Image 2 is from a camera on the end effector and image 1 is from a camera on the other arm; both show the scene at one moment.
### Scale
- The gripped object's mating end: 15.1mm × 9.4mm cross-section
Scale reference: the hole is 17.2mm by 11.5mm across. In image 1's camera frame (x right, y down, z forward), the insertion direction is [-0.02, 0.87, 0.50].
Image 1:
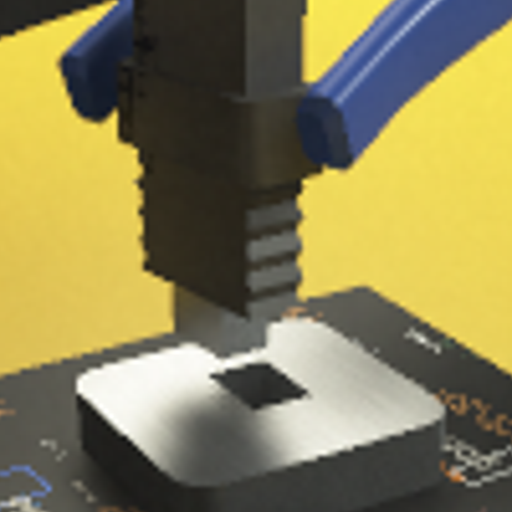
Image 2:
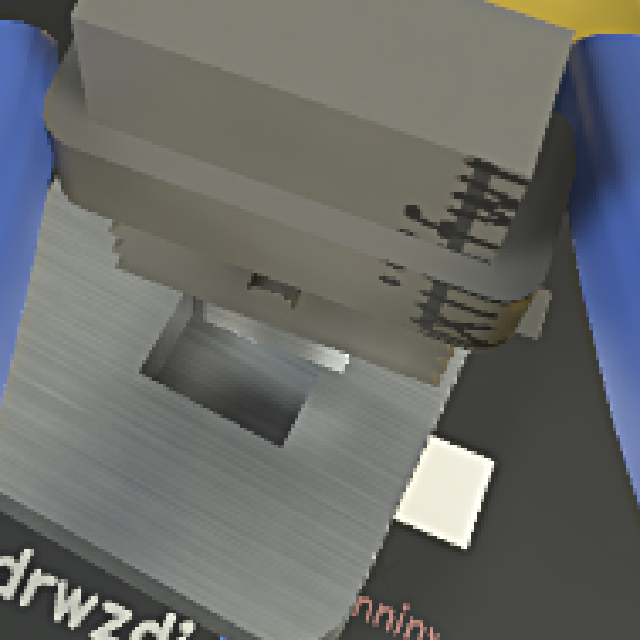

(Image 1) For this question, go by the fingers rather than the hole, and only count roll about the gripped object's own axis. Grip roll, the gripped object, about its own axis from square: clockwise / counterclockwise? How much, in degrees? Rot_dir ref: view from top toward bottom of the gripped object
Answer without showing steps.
clockwise, 19.3°
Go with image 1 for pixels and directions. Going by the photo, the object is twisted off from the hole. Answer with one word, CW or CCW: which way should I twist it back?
CW
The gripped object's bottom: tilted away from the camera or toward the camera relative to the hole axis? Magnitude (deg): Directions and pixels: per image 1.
toward, 2.6°
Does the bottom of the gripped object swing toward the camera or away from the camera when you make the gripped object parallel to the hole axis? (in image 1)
away
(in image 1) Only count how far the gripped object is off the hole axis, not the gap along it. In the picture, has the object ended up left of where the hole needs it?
Yes
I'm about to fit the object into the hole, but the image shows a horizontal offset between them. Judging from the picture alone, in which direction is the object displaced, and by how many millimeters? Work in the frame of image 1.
Left, 6.4 mm.
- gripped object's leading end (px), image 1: (220, 341)
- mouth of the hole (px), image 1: (259, 384)
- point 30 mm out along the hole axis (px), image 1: (254, 221)
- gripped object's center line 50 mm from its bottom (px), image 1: (216, 54)
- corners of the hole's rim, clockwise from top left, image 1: (207, 374), (264, 359), (313, 395), (253, 411)
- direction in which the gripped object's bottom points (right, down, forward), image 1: [-0.04, 0.89, 0.46]
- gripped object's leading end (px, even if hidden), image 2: (289, 306)
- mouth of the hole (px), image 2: (235, 361)
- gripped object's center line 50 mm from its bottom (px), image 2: (313, 109)
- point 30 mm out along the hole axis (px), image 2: (234, 256)
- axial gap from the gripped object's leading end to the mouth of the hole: 8.1 mm
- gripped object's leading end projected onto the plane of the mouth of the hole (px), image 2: (287, 332)
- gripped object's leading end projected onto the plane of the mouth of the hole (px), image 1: (222, 384)
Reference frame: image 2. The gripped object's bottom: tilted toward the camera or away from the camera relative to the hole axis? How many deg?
away, 2.7°
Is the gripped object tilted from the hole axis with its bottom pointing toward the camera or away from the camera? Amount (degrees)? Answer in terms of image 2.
away, 2.7°
